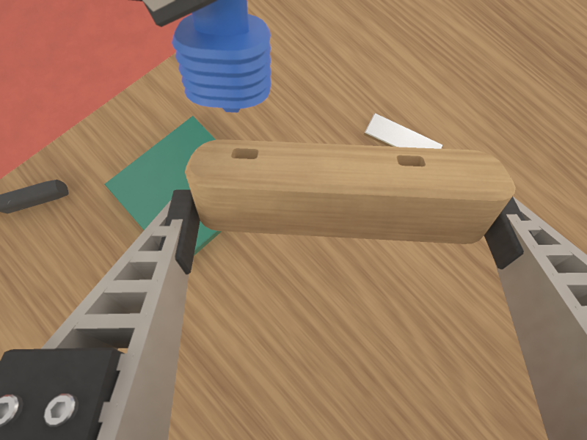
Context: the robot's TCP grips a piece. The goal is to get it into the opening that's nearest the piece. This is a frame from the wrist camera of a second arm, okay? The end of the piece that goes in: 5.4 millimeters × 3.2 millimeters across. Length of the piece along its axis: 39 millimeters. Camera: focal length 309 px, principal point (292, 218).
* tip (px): (232, 109)
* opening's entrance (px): (244, 153)
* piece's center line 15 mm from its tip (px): (221, 31)
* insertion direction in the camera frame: [-0.01, 0.67, 0.74]
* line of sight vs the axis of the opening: 55 deg
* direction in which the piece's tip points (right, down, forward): [-0.05, 0.58, 0.81]
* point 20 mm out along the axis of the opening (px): (233, 65)
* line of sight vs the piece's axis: 55 deg
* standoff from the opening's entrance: 11.7 mm
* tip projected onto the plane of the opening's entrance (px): (239, 157)
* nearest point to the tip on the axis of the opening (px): (238, 106)
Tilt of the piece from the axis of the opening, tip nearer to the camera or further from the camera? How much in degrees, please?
further, 7 deg
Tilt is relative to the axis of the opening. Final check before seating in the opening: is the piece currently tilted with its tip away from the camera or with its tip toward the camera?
It is tilted with its tip 7° away from the camera.
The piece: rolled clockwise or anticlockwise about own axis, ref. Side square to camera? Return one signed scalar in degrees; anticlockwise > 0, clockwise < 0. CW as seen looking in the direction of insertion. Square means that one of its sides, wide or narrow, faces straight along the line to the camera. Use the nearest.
-13
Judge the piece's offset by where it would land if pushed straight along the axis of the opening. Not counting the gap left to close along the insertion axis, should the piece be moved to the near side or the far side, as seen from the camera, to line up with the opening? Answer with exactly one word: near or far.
far
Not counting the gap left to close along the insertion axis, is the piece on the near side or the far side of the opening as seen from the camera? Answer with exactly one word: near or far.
near
